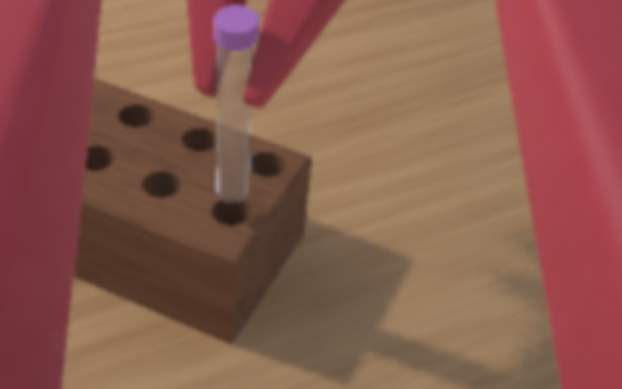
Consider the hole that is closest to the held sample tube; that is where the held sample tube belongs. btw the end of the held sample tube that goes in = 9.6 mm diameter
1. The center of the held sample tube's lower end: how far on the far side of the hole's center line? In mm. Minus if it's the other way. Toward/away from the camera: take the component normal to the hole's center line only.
-1.3

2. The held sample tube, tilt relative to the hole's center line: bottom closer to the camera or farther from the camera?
farther

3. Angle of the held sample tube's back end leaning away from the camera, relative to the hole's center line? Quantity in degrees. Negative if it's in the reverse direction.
-4

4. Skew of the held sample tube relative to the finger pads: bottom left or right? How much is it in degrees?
0 deg
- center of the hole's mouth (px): (230, 211)
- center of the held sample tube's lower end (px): (232, 191)
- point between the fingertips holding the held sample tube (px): (228, 99)
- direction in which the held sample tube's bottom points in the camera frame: [-0.06, 0.80, 0.60]
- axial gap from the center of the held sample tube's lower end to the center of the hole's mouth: 9.6 mm
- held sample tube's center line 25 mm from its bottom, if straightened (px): (235, 128)
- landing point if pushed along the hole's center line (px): (231, 214)
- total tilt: 4 deg
